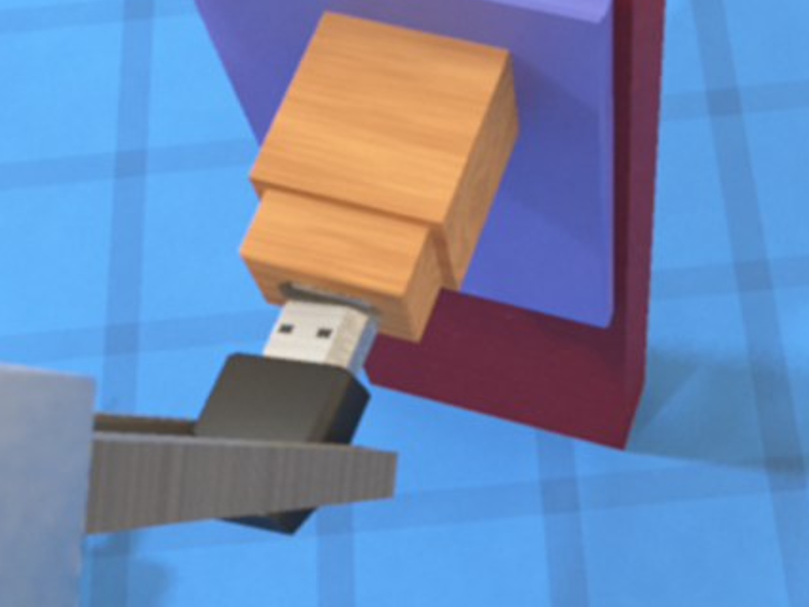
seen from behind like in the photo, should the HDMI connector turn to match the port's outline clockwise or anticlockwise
clockwise
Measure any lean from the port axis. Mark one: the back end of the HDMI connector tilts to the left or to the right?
left
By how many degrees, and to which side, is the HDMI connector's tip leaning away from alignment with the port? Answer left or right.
2 degrees, right
